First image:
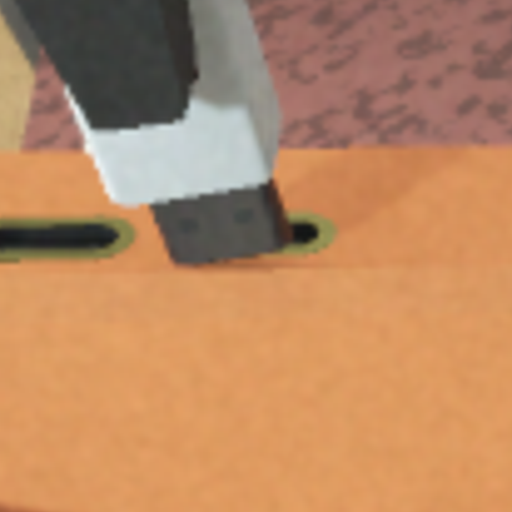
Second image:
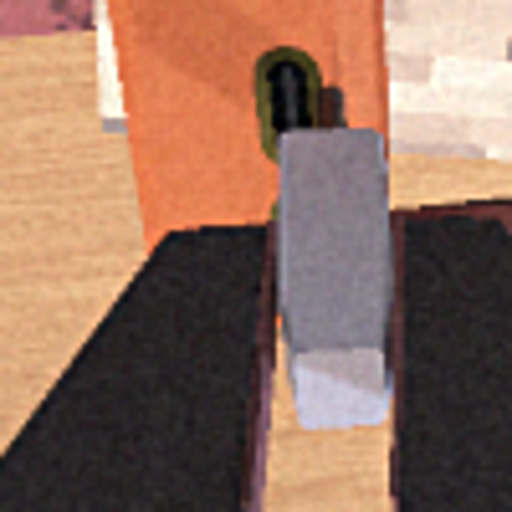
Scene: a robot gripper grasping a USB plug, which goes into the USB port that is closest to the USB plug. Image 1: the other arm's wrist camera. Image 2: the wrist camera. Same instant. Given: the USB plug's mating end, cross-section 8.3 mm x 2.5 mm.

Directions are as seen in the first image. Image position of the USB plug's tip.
[233, 250]
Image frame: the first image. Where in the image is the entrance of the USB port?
[252, 234]
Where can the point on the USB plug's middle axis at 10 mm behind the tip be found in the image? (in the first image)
[186, 121]
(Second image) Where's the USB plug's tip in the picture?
[331, 123]
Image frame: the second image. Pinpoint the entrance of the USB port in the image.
[290, 108]
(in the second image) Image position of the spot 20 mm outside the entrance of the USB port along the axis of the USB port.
[277, 231]
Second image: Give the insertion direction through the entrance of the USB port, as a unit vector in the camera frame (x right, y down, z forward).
[-0.15, -0.52, 0.84]
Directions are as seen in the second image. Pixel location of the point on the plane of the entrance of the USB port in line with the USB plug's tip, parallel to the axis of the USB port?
[331, 118]
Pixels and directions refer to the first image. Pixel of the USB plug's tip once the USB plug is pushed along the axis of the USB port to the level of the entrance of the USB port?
[234, 261]
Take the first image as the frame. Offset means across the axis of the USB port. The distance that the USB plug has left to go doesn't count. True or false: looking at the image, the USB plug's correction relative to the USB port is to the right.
True
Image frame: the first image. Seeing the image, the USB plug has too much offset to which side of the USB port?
The left
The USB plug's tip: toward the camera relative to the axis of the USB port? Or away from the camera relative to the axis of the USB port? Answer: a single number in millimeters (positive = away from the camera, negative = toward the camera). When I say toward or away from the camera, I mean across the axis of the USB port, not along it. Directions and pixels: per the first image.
-3.1
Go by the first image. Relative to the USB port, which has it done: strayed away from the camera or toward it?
toward
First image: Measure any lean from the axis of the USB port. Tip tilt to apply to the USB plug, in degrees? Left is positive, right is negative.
+11°
